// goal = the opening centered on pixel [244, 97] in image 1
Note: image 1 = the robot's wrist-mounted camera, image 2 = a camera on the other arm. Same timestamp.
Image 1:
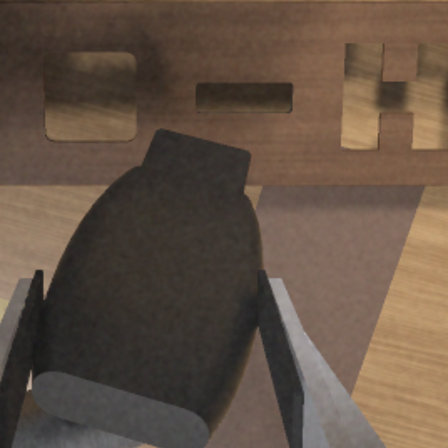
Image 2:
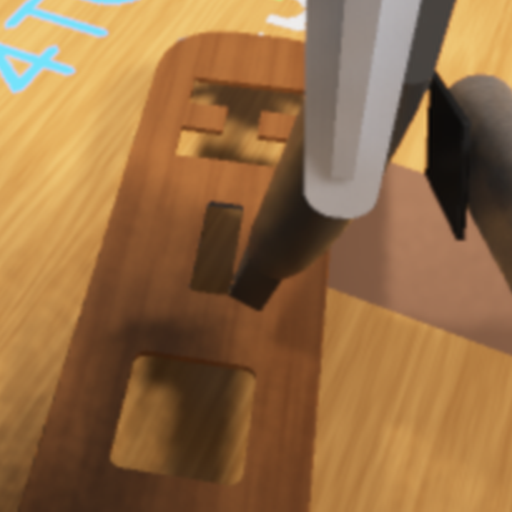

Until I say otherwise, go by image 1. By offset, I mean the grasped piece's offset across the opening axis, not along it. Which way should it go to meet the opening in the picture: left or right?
Right

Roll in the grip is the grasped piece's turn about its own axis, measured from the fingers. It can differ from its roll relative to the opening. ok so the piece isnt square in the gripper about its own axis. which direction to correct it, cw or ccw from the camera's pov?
ccw

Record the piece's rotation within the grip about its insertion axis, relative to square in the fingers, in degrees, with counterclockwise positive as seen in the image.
-9°

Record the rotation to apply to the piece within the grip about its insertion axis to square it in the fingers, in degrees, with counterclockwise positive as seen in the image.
+9°

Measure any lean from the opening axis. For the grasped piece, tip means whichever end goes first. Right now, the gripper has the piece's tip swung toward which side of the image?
Right

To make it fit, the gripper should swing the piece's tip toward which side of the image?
Left

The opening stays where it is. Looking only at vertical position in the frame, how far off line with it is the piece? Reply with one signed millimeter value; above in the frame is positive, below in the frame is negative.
-10.5 mm

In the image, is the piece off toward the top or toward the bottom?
Bottom

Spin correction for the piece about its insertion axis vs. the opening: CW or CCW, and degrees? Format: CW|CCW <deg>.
CCW 11

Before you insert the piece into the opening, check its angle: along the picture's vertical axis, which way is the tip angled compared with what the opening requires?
Up
